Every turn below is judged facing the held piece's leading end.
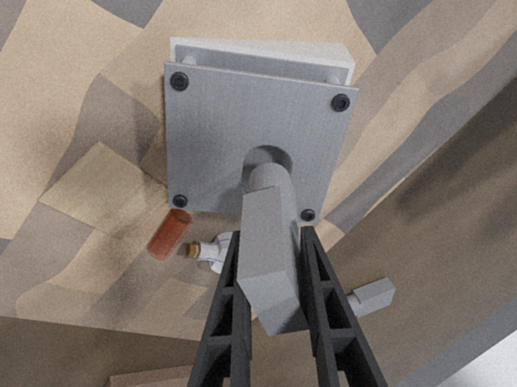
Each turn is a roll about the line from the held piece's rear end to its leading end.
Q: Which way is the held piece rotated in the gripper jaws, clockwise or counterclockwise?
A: Clockwise
